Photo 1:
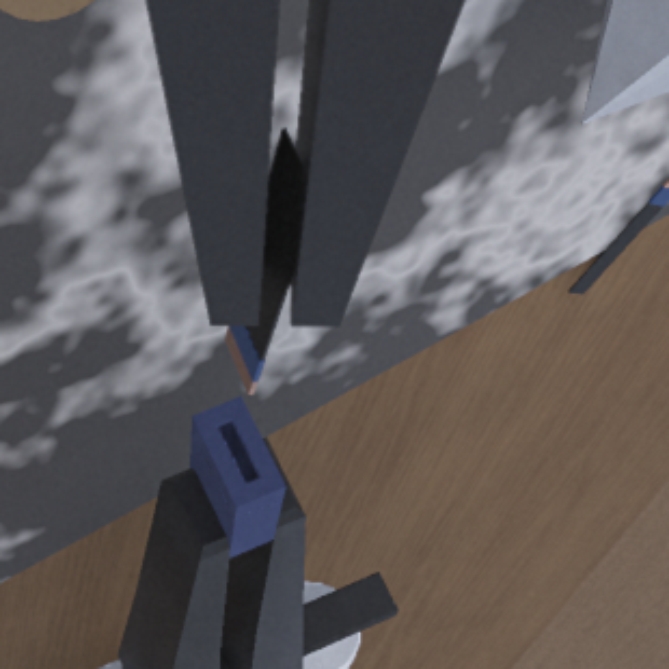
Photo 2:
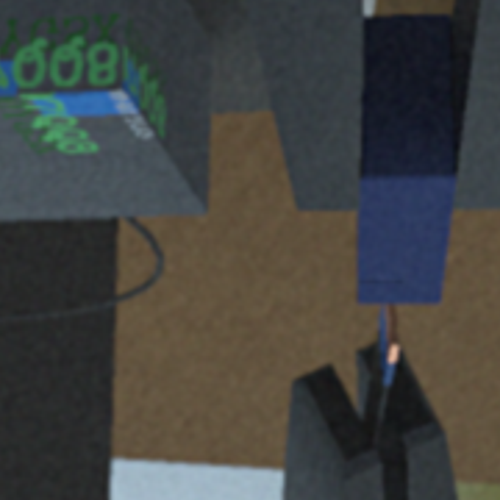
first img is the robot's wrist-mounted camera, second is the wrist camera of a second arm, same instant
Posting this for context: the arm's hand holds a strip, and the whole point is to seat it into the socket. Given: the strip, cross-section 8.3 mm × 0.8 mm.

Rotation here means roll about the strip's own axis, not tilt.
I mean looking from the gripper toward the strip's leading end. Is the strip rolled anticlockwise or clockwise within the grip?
anticlockwise
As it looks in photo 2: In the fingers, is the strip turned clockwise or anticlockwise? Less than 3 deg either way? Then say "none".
clockwise
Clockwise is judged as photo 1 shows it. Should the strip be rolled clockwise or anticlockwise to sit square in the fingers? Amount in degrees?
clockwise, 22 deg
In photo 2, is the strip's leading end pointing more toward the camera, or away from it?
toward
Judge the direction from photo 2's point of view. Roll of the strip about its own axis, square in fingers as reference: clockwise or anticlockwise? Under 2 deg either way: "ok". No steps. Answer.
clockwise
